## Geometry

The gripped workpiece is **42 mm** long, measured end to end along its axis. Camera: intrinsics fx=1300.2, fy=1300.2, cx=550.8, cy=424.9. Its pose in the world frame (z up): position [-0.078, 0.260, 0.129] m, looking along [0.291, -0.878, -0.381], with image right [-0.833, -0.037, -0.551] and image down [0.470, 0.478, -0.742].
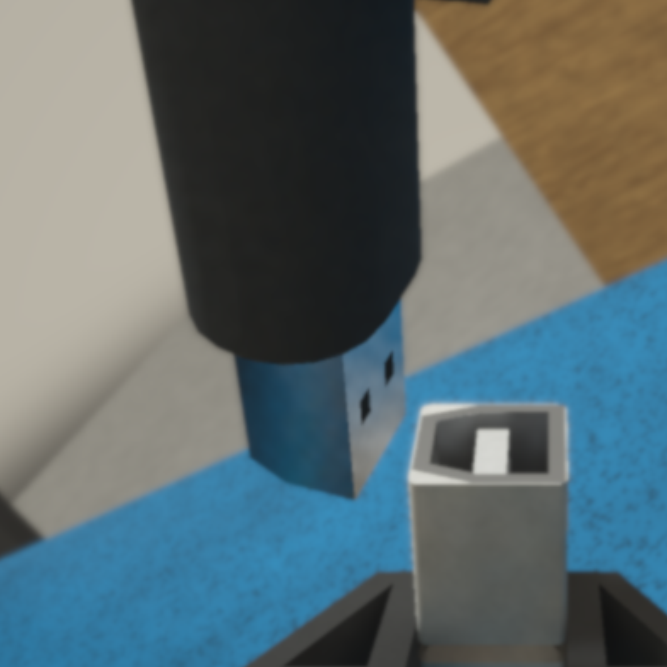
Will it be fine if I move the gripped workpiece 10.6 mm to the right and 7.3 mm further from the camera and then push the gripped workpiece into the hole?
Not yet. Swing the gripped workpiece's rear end 14° further from the camera, pivoting on its tip. Roll it 17° anticlockwise, as seen from its rear end. Then make that move, and guide it straight in.
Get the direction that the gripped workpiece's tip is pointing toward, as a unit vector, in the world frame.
[0.58, -0.24, -0.78]
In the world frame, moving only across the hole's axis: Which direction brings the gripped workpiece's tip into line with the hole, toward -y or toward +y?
-y
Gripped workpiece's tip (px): (325, 444)
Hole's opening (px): (491, 442)
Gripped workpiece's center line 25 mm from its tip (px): (287, 65)
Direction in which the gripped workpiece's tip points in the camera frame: [-0.04, 0.73, 0.68]
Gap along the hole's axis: 4.6 mm
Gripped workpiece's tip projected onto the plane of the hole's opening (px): (332, 509)
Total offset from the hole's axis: 12.9 mm
